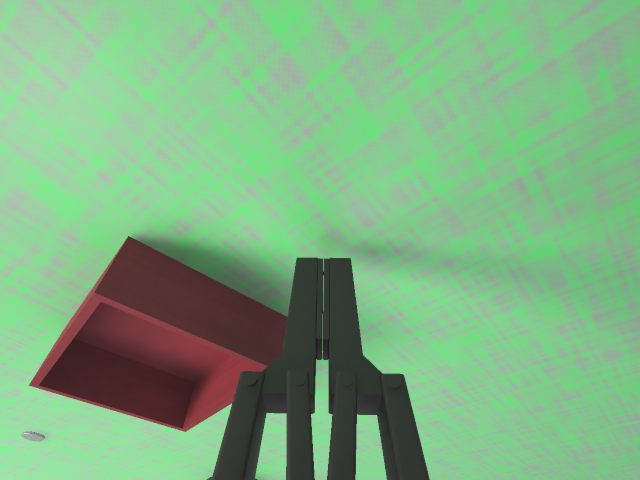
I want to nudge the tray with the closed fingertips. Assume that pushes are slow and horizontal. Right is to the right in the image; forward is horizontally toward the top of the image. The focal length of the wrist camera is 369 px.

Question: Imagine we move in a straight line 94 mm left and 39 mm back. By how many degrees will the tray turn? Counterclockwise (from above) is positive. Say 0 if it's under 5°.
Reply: 26

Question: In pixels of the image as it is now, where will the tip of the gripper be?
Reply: (141, 319)

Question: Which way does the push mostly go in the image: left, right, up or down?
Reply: left

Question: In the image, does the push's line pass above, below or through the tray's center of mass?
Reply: Above it

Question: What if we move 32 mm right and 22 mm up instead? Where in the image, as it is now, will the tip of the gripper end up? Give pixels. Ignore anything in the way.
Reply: (402, 310)
